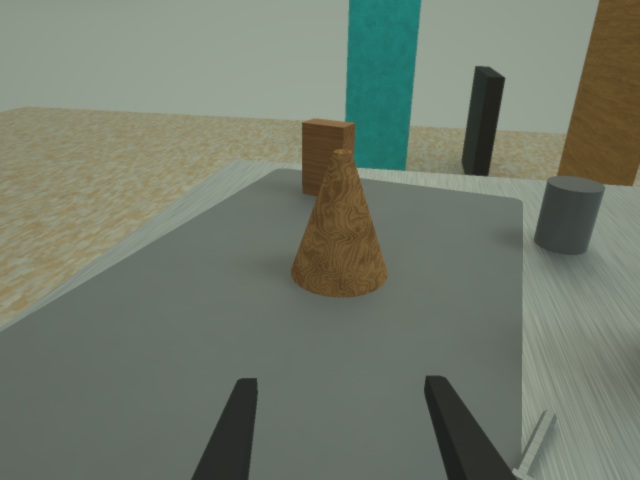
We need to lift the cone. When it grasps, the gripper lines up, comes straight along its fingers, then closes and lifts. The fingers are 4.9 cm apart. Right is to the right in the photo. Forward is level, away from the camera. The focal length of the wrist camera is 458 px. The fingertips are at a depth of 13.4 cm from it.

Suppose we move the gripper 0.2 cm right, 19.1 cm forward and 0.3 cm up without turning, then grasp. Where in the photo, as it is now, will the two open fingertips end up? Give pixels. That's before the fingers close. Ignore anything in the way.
[295, 174] and [369, 174]

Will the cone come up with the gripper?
No.
